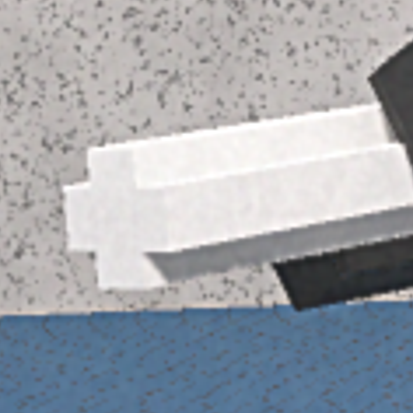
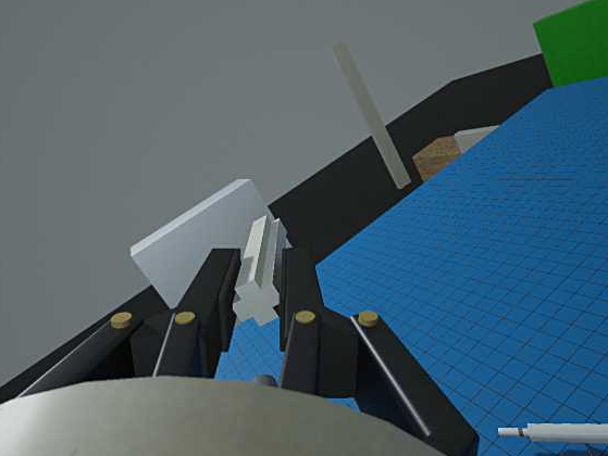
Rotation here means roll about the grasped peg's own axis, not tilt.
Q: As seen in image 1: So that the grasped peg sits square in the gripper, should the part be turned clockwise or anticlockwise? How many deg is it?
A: anticlockwise, 29 degrees
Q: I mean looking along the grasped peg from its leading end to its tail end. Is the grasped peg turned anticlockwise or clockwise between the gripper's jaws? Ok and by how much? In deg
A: clockwise, 29 degrees
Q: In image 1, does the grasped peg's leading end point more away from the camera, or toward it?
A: toward
